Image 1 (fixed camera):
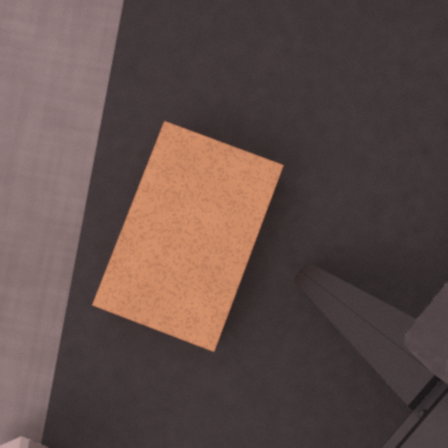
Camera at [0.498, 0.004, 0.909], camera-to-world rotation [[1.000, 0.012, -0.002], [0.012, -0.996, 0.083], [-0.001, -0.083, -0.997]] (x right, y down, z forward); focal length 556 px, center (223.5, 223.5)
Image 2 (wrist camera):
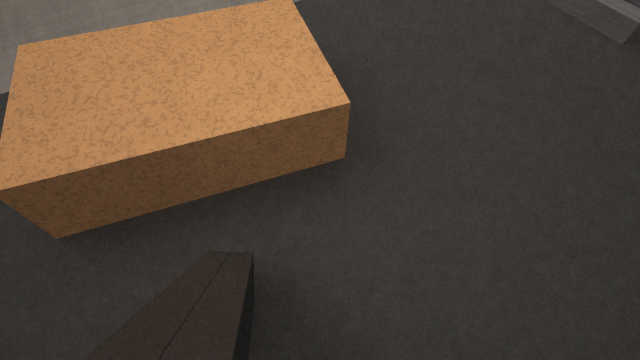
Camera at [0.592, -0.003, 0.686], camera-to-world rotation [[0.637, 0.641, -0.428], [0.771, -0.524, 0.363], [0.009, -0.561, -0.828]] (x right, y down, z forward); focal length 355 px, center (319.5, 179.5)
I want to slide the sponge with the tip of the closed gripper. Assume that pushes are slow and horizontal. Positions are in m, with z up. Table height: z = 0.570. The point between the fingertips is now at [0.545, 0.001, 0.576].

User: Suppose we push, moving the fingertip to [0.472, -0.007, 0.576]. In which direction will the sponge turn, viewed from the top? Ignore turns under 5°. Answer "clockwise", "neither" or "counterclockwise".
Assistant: clockwise

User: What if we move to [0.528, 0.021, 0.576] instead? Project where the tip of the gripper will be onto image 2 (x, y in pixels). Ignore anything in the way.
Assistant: [255, 201]
